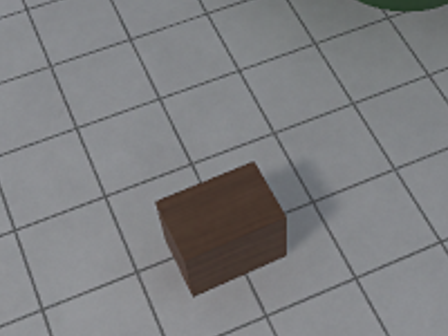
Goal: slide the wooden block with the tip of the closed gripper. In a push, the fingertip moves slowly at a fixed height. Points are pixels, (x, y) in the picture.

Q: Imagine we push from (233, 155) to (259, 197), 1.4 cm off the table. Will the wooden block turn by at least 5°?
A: Yes.

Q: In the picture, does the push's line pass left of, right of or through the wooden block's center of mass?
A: Right of it

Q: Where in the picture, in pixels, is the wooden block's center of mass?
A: (223, 229)

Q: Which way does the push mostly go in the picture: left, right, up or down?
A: down
